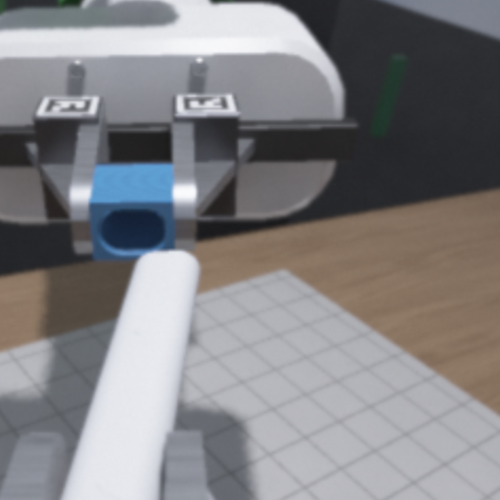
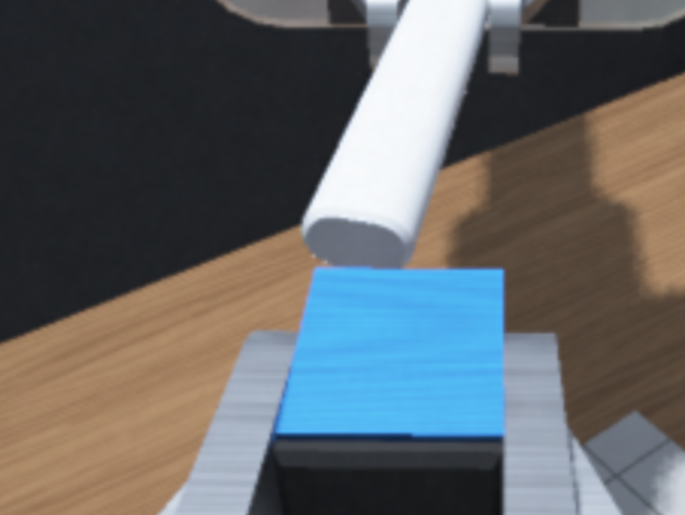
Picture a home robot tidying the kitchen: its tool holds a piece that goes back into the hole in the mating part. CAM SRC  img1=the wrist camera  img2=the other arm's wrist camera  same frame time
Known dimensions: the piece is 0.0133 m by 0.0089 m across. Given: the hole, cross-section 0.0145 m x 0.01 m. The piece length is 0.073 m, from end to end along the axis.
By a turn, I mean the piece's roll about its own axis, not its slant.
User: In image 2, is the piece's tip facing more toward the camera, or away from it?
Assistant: Toward
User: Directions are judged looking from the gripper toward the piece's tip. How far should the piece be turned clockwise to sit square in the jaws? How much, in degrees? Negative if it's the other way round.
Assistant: 7
